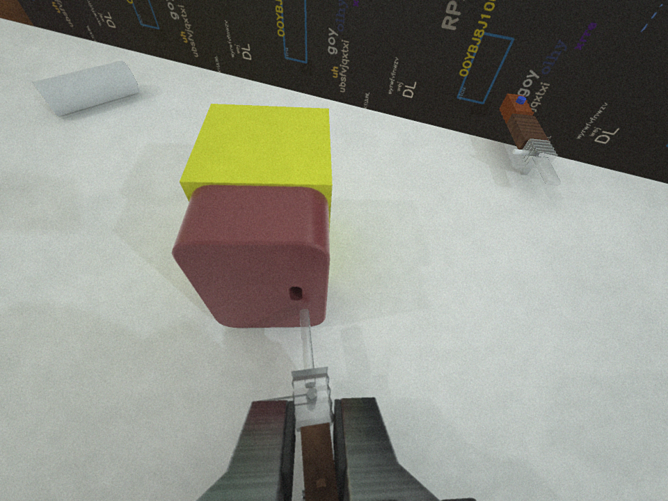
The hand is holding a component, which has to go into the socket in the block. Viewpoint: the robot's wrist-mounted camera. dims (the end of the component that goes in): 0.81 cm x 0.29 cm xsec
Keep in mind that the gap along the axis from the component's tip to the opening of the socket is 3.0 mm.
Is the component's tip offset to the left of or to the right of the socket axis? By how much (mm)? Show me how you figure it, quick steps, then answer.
Tip at [304, 314], socket at [295, 293]
Gap along the axis ≈ 3.0 mm
Pushed straight in, it lands at [304, 305]
Its miss has a component of 8.9 px right
Scale that way ≈ 3.12 px/mm
Offset = 8.9 / 3.12 = 2.9 mm
Answer: right, 2.9 mm

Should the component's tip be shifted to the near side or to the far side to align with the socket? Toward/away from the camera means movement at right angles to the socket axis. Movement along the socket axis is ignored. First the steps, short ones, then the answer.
Tip at [304, 314], socket at [295, 293]
Gap along the axis ≈ 3.0 mm
Pushed straight in, it lands at [304, 305]
Its miss has a component of 11.7 px to the far side
Scale that way ≈ 1.41 px/mm
Offset = 11.7 / 1.41 = 8.3 mm
Answer: near side

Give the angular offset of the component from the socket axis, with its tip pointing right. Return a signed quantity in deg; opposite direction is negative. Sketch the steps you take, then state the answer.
Tip at [304, 314]
30 mm back along its center line: [313, 417]
If it were straight, that would be at [301, 418]
The difference has a component of 12.0 px right
At about 3.72 px/mm, that's 12.0 / 3.72 = 3.2 mm
Its back end leans asin(3.2 / 30) = 6° that way, so its tip points left
Answer: -6

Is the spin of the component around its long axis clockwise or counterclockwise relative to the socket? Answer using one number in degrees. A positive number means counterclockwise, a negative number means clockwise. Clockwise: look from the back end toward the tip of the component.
-1

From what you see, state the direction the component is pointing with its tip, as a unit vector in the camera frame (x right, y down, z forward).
[-0.15, -0.81, 0.57]

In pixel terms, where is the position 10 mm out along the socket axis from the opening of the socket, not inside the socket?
[294, 324]
